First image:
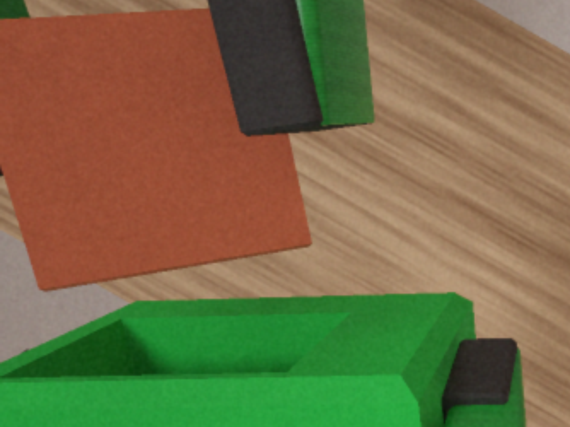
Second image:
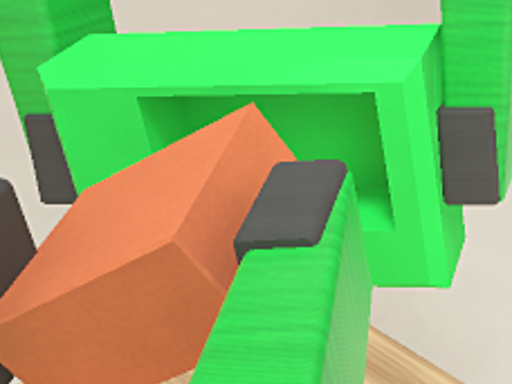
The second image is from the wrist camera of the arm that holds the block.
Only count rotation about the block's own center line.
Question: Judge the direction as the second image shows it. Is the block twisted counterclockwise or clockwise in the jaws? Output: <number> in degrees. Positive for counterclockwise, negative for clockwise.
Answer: 24.3

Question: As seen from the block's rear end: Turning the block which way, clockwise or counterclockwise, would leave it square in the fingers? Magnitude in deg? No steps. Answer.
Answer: Clockwise, 24.3 degrees

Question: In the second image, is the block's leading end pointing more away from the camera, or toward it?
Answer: Away

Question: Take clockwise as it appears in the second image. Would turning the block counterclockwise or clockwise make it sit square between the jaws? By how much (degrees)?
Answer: Clockwise, 24.3 degrees
